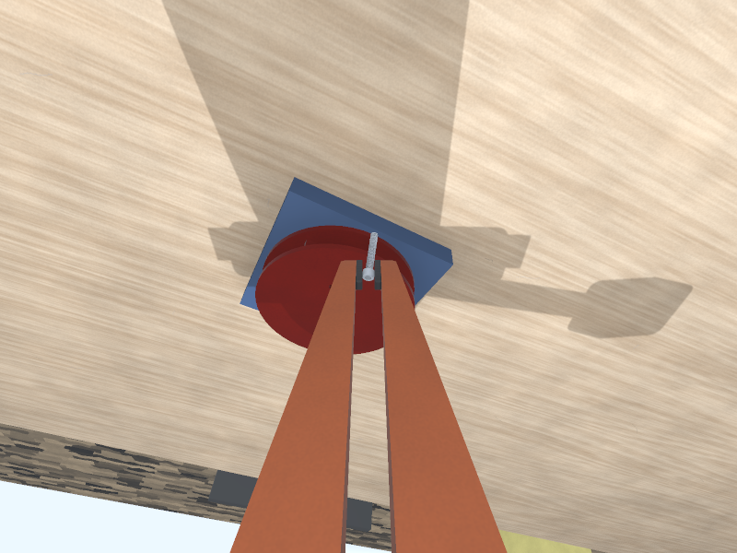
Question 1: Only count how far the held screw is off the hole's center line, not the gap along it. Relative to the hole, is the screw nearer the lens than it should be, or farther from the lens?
Nearer
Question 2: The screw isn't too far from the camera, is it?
No, it isn't.
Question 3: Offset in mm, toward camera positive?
35 mm
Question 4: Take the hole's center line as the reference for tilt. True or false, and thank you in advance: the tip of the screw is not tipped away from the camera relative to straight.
True
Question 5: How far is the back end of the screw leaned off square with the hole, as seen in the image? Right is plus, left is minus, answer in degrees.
-2.1°
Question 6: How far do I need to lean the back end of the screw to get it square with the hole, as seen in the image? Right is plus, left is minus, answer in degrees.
2.1°
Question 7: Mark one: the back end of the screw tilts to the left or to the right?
left
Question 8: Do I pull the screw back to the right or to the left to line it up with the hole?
left
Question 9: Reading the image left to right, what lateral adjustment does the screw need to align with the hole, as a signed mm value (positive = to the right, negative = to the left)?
-15 mm
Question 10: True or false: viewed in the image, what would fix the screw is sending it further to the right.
False
